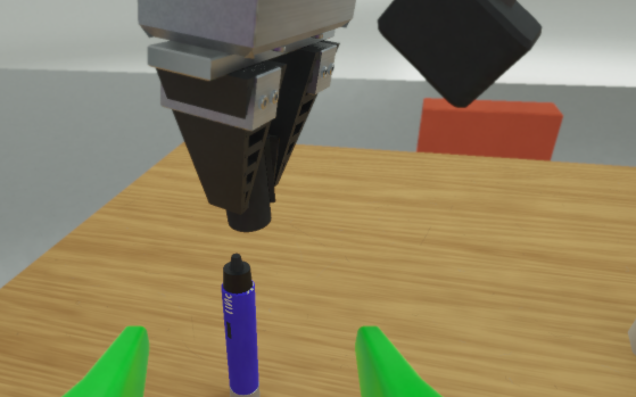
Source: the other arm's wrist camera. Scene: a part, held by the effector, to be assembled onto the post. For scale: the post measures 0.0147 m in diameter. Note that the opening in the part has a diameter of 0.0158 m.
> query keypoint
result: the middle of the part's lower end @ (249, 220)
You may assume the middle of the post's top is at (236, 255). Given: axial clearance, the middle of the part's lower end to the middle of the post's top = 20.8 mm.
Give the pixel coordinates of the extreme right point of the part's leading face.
(271, 217)
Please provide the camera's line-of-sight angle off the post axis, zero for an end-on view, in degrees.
58
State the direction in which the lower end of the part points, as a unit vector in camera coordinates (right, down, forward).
[0.11, 0.79, 0.60]
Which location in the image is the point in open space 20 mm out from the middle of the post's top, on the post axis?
(233, 218)
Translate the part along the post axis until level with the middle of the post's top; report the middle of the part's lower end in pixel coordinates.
(251, 259)
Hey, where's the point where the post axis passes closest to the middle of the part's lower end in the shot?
(233, 217)
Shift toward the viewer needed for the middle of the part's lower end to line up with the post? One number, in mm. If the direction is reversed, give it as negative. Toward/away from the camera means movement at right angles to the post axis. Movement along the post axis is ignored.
-4
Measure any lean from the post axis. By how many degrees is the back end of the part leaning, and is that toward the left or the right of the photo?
5°, toward the left.
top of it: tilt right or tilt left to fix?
right
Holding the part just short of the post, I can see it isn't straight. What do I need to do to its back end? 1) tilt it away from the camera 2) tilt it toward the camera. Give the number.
1
